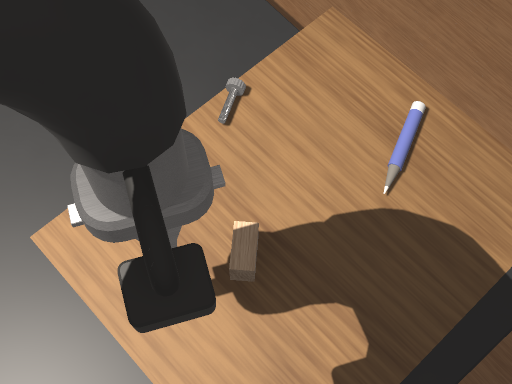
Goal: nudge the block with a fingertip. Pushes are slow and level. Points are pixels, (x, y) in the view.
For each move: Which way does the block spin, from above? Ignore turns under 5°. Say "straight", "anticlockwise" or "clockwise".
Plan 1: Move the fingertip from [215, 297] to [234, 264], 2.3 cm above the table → straight
